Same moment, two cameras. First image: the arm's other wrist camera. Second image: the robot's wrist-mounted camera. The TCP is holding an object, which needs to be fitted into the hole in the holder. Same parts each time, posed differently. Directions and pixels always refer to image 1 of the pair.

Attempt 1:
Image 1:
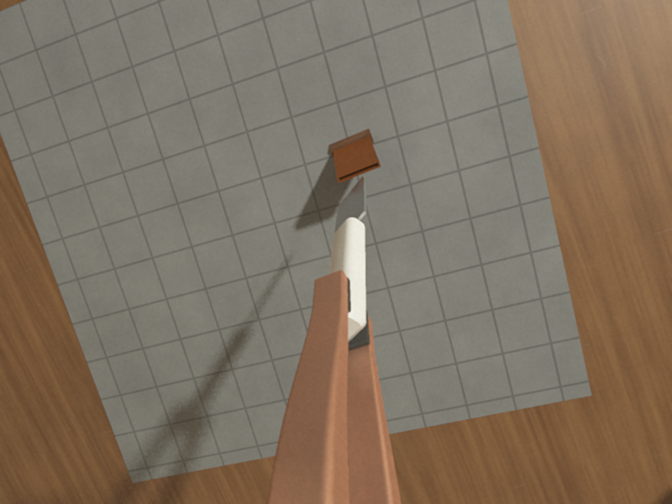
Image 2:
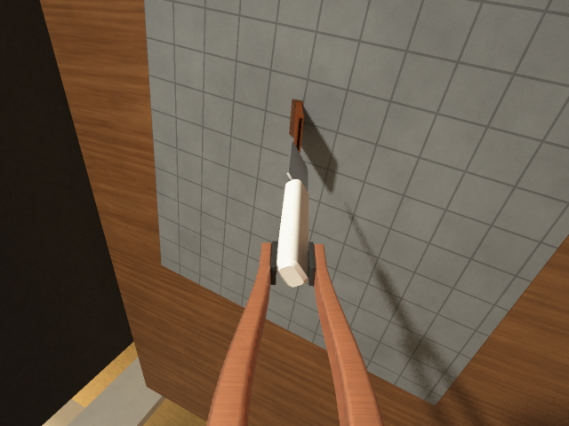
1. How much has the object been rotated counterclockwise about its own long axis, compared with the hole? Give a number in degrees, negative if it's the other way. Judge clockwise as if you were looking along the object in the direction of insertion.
32

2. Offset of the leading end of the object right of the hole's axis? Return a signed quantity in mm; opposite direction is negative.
-7.2

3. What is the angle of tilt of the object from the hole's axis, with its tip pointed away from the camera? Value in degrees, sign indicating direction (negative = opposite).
2
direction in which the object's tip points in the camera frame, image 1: [0.05, -0.54, 0.84]

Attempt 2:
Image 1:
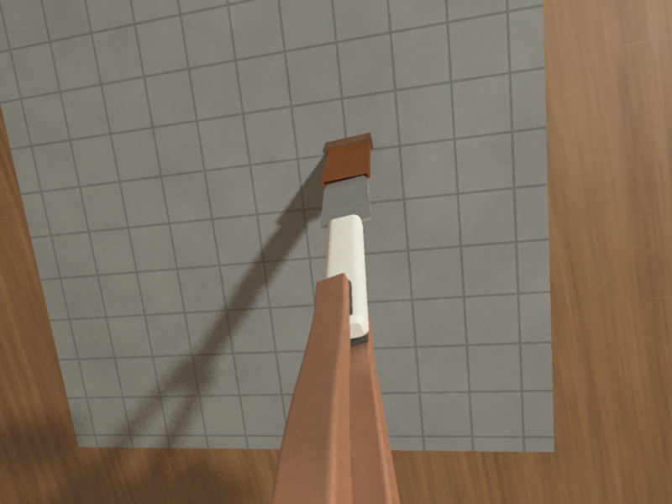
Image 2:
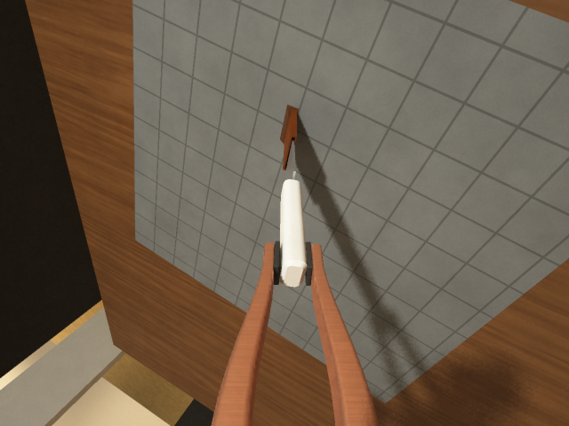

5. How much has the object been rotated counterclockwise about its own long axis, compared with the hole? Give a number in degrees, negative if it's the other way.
2

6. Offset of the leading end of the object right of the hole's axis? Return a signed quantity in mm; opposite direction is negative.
0.2
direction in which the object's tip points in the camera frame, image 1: [0.02, -0.58, 0.81]

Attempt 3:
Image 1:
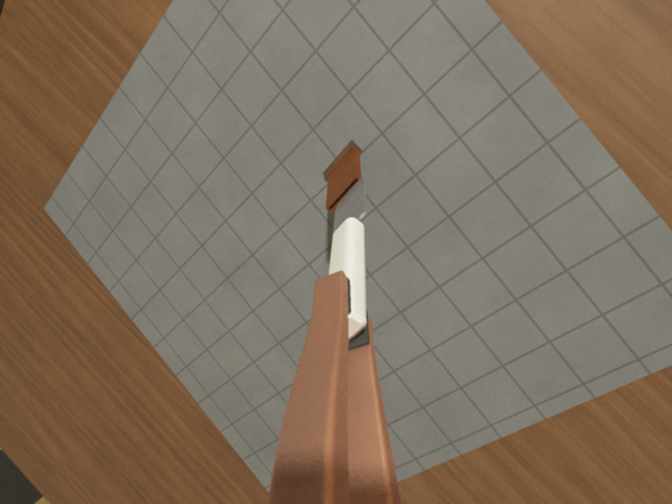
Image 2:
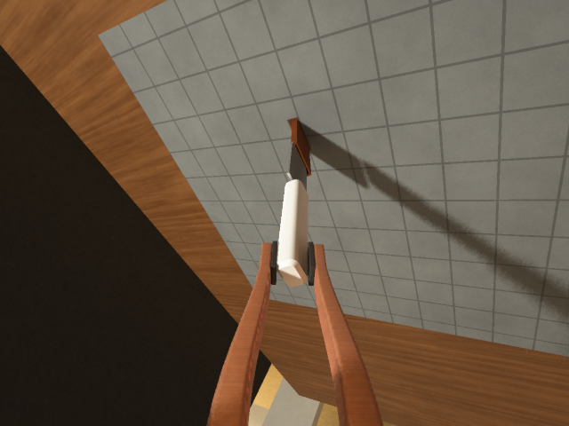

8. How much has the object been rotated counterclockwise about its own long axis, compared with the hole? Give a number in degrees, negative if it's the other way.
2

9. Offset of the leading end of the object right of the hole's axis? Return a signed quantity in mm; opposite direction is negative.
4.6

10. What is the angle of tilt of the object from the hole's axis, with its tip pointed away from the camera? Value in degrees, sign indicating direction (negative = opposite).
1
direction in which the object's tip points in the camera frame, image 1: [0.05, -0.54, 0.84]
